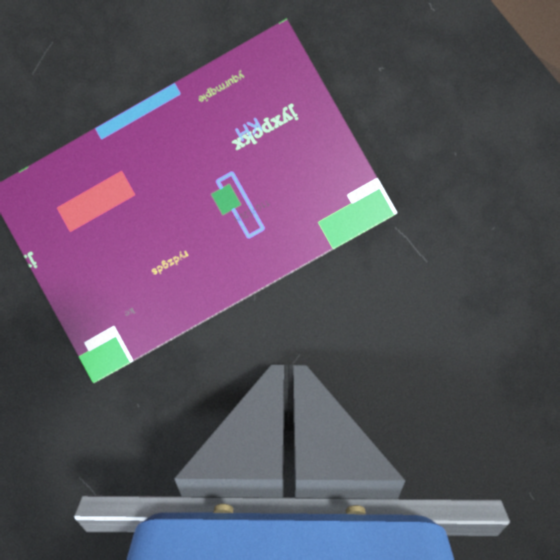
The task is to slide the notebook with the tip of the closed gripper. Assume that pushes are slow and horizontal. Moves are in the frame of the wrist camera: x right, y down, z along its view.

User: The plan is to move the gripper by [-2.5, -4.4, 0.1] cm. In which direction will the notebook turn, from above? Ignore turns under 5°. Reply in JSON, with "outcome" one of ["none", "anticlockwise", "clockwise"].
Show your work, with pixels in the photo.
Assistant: The push goes from [288, 374] to [223, 259].
In the photo, it goes mostly up.
The center of mass is at [193, 204].
The push's line passes through the center of mass.
Pushing up, through the center of mass, slides it with almost no turn.
Answer: {"outcome": "none"}
